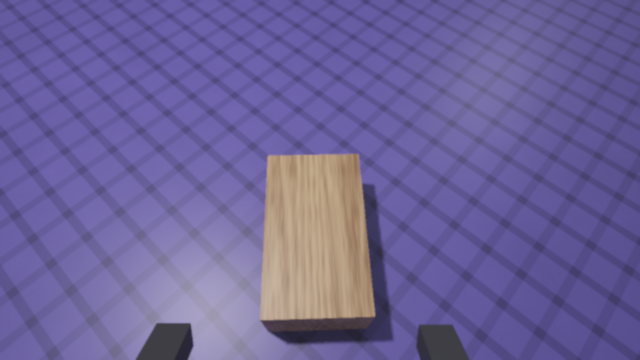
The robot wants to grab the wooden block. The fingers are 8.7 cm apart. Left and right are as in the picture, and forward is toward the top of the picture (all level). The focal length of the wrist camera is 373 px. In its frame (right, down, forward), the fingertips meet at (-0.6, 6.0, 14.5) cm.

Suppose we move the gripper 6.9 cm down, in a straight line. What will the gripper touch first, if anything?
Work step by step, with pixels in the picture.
Path of the gripper's tip: (305, 333) to (308, 353)
Height above the table: 5.6 cm to -1.2 cm
After 5.4 cm, a finger hits the table at (197, 358).
Answer: The table

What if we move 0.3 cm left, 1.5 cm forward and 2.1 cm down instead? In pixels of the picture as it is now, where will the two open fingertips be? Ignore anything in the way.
(204, 305) and (394, 307)
